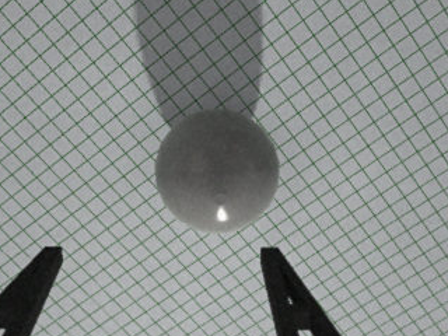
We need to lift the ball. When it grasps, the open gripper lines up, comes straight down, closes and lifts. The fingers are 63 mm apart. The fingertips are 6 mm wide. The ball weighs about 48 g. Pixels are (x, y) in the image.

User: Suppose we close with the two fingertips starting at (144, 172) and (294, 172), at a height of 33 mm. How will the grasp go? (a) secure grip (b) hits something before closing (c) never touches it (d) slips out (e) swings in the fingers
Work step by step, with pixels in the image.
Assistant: Way in: clear.
The fingers overlap it by 20 mm from their tips.
Width at the pads: 50 mm
Once gripped, the pads press on it about 10° from head-on.
Weight: about 48 g
Center of mass: (216, 170), 2 mm horizontally from the middle of where it's gripped
The pads can hold that.
Answer: a
